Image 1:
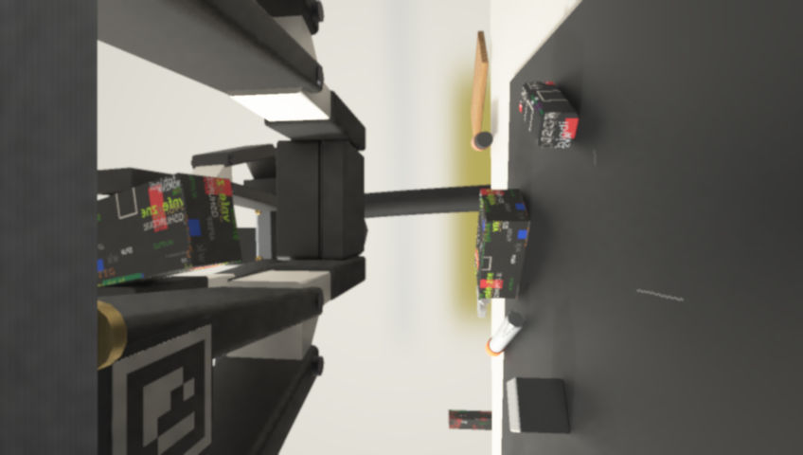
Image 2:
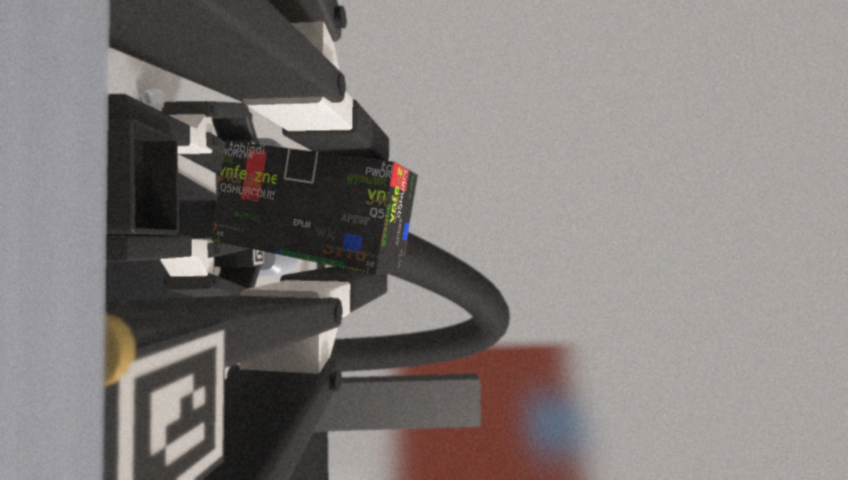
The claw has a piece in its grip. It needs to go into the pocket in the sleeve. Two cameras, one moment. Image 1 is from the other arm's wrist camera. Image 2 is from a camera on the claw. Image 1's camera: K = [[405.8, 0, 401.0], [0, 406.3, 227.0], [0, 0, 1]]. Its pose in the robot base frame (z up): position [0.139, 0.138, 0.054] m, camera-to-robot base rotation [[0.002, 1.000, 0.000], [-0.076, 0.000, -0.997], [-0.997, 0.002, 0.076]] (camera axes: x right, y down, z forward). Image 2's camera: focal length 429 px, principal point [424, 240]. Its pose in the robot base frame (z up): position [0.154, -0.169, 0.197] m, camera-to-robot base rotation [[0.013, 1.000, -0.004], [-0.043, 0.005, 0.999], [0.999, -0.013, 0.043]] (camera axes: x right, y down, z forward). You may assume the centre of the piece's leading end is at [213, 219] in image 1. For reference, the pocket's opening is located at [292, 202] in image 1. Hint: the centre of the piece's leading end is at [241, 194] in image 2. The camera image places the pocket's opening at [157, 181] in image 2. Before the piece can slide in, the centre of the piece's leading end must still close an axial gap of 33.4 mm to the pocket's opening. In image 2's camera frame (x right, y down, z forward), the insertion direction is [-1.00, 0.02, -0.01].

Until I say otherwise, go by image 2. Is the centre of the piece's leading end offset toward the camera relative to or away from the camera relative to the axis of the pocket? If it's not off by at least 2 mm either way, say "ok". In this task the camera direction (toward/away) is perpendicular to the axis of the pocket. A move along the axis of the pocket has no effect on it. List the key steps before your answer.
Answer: Leading end at [241, 194], pocket at [157, 181]
Gap along the axis ≈ 33.4 mm
Pushed straight in, it lands at [149, 195]
Its miss has a component of 9.4 px toward the camera
Scale that way ≈ 1.66 px/mm
Offset = 9.4 / 1.66 = 5.7 mm
Answer: Toward
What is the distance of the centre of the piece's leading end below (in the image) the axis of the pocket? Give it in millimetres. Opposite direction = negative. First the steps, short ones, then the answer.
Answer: Leading end at [241, 194], pocket at [157, 181]
Gap along the axis ≈ 33.4 mm
Pushed straight in, it lands at [149, 195]
Its miss has a component of 14.4 px down in the image
Scale that way ≈ 2.75 px/mm
Offset = 14.4 / 2.75 = 5.2 mm
Answer: 5.2
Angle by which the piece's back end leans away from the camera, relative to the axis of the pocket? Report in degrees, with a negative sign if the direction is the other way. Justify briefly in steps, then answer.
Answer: If it were straight, the piece would be seen about 68° from end-on
It's seen about 50° from end-on
Its back end leans 68 - 50 = 18° toward the camera, so its leading end points away from the camera
Answer: -18
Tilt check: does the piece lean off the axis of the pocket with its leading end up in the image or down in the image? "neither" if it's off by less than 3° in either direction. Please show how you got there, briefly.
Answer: Leading end at [241, 194]
50 mm back along its center line: [366, 215]
If it were straight, that would be at [379, 192]
The difference has a component of 21.1 px down in the image
At about 2.88 px/mm, that's 21.1 / 2.88 = 7.3 mm
Its back end leans asin(7.3 / 50) = 8° that way, so its leading end points up in the image
Answer: Up
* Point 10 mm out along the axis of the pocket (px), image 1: [265, 202]
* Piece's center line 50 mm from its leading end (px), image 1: [128, 241]
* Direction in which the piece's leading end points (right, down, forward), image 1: [0.90, -0.19, -0.38]
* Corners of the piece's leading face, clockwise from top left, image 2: [225, 139], [269, 154], [255, 241], [209, 240]
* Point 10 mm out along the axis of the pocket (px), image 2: [184, 180]
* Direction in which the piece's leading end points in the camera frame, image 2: [-0.95, -0.17, 0.27]
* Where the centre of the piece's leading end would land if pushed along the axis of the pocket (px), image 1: [297, 219]
